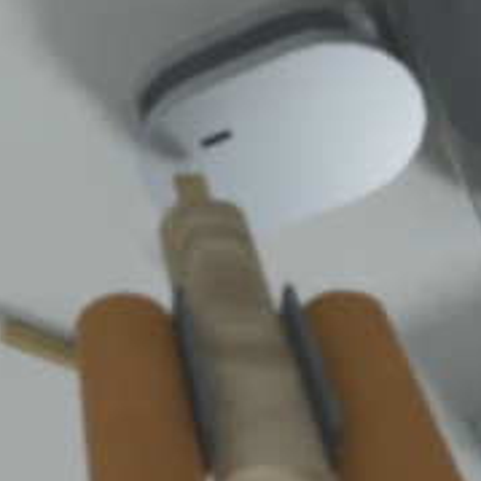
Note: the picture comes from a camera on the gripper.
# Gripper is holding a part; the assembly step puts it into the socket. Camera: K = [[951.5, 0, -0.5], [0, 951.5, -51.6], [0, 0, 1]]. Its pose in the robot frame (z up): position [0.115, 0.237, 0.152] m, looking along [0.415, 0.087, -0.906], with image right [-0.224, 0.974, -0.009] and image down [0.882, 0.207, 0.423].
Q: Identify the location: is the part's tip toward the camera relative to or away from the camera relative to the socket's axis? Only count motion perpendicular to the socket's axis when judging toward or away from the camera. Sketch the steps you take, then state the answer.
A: Leading end at (188, 176), socket at (216, 139)
Gap along the axis ≈ 2.1 mm
Pushed straight in, it lands at (186, 169)
Its miss has a component of 21.6 px away from the camera
Scale that way ≈ 4.66 px/mm
Offset = 21.6 / 4.66 = 4.6 mm
Answer: away
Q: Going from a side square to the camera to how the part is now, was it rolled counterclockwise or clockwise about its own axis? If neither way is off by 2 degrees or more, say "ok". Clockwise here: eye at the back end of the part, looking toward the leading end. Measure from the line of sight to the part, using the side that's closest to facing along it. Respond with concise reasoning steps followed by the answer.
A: Across its leading end, its midline runs from (173, 176) to (203, 177)
Square to the camera, that would run from (173, 180) to (203, 173)
So it's rolled about 21° clockwise
Answer: clockwise
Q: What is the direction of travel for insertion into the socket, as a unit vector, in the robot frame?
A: [0.00, 0.00, -1.00]
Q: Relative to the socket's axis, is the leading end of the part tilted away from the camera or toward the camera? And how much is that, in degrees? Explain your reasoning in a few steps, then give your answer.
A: Leading end at (188, 176)
50 mm back along its center line: (261, 442)
If it were straight, that would be at (256, 432)
The difference has a component of 11.2 px away from the camera
At about 5.47 px/mm, that's 11.2 / 5.47 = 2.0 mm
Its back end leans asin(2.0 / 50) = 2° that way, so its leading end points toward the camera
Answer: toward, 2 degrees
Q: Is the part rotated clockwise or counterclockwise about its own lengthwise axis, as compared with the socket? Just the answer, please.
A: clockwise
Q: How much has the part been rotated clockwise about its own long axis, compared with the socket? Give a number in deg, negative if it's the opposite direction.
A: 33
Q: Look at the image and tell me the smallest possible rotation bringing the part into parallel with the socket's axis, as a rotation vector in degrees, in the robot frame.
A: [1, -2, 0]
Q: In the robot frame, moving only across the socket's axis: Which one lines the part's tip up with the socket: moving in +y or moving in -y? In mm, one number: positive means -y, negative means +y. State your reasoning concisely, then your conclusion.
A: Move right ≈ 6.4 mm, along [-0.52, 0.86, 0.00]
Move away from the camera ≈ -4.6 mm, along [0.86, 0.52, 0.00]
y: 6.4 × 0.86 + -4.6 × 0.52 = 3.1 mm
Answer: -3.1
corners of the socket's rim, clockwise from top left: (199, 141), (229, 128), (233, 136), (203, 149)
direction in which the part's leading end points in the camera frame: [-0.01, -0.46, 0.89]
